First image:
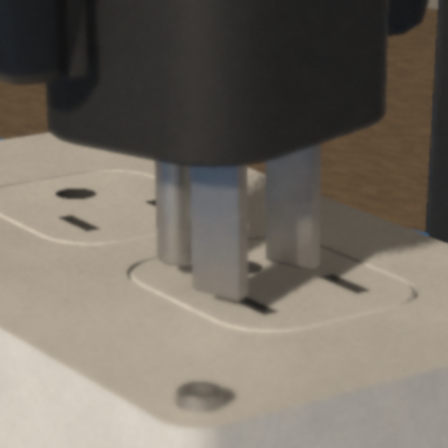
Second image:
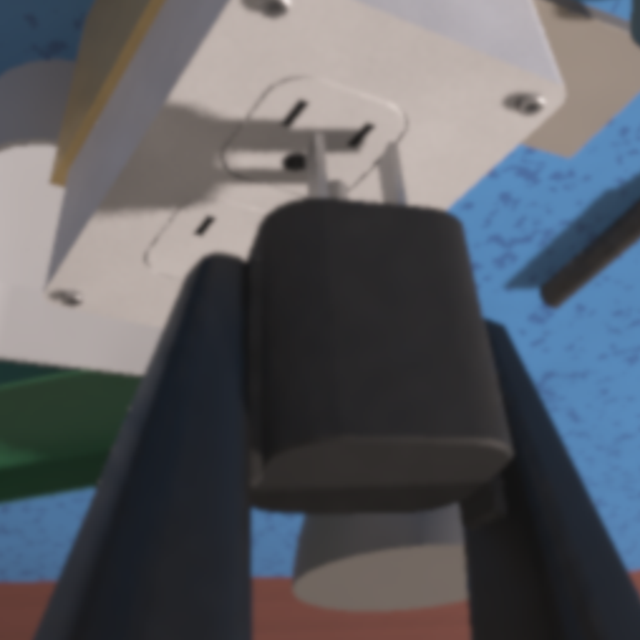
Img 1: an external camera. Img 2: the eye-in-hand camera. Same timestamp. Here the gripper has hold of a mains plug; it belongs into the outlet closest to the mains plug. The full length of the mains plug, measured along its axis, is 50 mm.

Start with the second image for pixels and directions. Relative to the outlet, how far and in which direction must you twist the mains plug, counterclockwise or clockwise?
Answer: Twist it 15° clockwise.
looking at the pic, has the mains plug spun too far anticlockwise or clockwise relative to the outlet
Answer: anticlockwise
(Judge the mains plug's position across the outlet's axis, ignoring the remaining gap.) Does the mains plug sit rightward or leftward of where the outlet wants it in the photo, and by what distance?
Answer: Rightward, 4.7 mm
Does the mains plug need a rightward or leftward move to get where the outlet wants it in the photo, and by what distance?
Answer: Leftward, 4.7 mm
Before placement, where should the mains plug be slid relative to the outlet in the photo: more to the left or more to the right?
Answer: It should be slid more to the left.
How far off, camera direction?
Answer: 4.3 mm too far from the camera.
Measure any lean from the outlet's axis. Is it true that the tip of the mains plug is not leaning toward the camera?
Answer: No
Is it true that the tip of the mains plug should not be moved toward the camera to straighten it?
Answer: Yes
